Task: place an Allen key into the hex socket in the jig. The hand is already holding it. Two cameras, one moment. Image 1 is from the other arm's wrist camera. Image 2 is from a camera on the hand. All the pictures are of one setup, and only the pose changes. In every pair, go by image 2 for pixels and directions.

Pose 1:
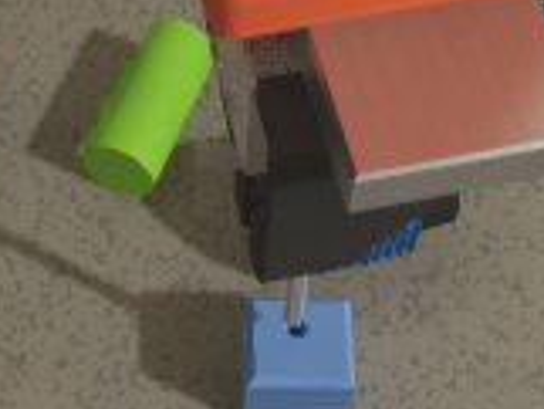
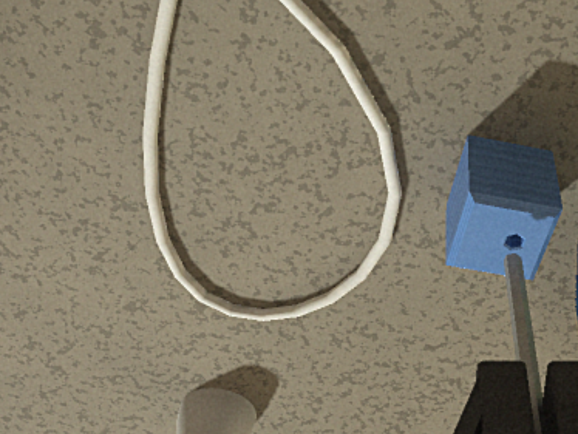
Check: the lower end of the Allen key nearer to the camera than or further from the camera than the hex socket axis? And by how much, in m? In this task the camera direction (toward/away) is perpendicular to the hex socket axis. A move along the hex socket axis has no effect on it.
nearer, 0.0017 m
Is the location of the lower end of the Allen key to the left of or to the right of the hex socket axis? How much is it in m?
left, 0.0008 m
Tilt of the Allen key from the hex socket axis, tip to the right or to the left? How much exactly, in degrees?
left, 2°
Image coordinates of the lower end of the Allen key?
[512, 258]

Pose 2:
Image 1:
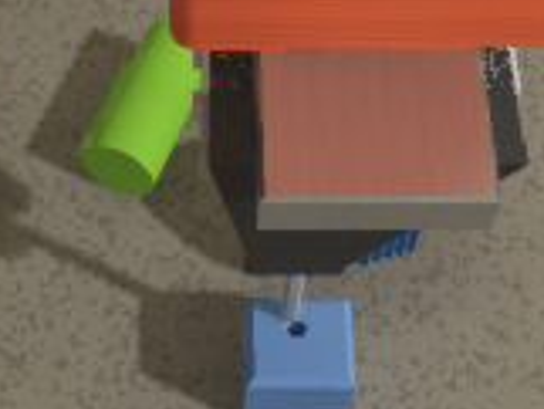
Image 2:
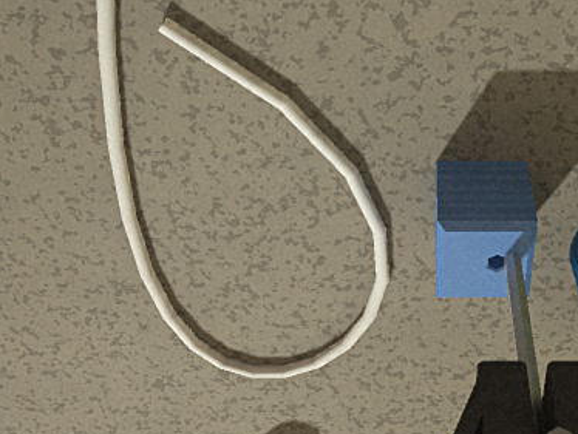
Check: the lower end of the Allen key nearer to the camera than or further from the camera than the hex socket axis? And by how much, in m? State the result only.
nearer, 0.0010 m
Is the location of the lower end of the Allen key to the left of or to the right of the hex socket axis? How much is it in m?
right, 0.0032 m
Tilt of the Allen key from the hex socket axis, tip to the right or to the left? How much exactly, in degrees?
0°
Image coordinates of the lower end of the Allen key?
[512, 258]
